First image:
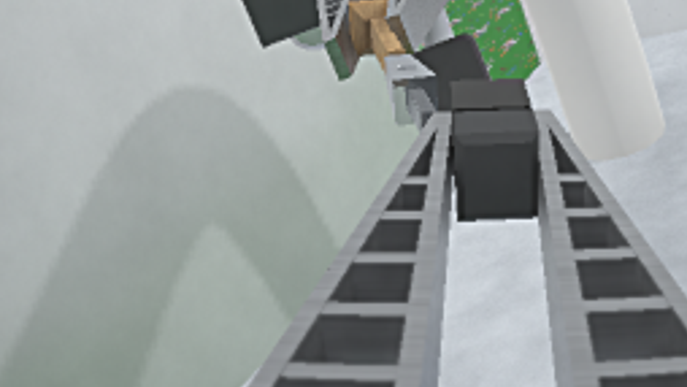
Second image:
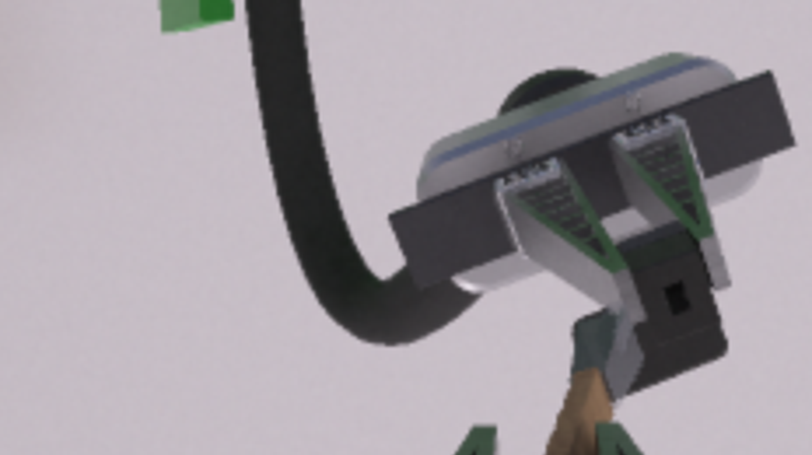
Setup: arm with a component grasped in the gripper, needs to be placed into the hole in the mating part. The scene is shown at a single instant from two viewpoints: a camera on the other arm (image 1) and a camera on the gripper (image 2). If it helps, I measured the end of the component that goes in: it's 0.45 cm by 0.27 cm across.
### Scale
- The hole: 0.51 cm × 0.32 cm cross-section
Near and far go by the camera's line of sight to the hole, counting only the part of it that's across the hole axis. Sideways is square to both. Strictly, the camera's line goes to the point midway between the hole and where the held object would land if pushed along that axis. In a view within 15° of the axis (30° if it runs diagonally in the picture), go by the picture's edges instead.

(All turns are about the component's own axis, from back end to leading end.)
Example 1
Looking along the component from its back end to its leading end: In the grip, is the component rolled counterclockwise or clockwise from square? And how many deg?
counterclockwise, 18.8°
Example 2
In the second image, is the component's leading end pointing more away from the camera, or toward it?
away
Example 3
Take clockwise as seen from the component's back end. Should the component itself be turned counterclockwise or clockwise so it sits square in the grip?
clockwise
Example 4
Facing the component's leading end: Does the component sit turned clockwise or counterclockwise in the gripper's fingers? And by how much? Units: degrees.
clockwise, 18.8°
